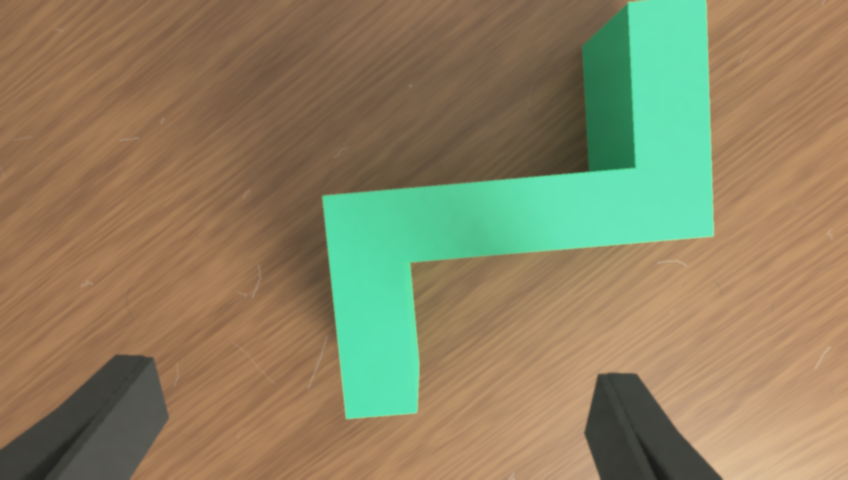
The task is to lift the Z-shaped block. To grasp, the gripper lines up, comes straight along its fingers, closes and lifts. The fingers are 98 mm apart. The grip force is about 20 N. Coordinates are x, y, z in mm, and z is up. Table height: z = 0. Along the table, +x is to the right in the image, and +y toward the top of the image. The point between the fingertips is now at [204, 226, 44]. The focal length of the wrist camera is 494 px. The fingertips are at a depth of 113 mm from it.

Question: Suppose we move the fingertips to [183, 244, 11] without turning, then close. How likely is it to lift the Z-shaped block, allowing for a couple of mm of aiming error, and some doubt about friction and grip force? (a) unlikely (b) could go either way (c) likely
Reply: c

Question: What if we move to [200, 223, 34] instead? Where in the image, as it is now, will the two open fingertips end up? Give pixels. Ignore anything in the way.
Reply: [166, 386] and [559, 400]
